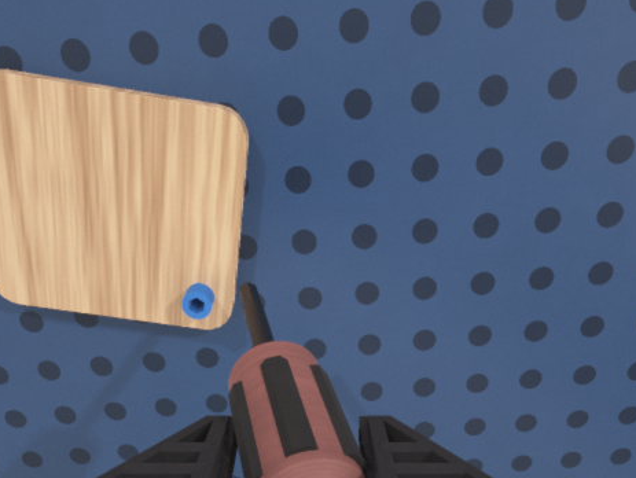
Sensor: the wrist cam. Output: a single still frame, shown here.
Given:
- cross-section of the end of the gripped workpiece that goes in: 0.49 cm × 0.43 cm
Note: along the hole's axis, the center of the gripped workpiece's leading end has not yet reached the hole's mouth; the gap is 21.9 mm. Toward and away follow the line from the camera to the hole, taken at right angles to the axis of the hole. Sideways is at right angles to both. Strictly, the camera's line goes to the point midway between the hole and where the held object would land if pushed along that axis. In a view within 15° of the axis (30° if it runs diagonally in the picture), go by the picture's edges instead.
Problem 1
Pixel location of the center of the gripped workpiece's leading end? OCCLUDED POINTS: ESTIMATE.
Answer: (247, 290)
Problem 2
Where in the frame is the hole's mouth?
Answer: (196, 305)
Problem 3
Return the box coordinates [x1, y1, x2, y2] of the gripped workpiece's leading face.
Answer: [239, 281, 256, 298]
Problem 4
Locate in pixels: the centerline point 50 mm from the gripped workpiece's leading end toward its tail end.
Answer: (281, 402)
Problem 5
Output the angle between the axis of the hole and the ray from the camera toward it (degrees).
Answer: 25.3°
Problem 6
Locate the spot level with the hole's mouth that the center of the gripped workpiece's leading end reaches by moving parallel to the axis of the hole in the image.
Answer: (254, 261)
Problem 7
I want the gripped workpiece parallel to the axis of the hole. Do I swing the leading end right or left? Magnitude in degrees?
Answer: right, 13.4°
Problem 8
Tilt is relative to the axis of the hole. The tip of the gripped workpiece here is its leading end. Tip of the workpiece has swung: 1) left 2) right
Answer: 1
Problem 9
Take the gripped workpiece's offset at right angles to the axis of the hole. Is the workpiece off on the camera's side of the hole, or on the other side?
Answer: the camera's side
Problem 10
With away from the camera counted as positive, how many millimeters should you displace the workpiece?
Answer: 19 mm
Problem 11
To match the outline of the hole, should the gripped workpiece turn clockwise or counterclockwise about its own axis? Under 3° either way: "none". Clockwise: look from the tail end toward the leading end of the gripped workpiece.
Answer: clockwise
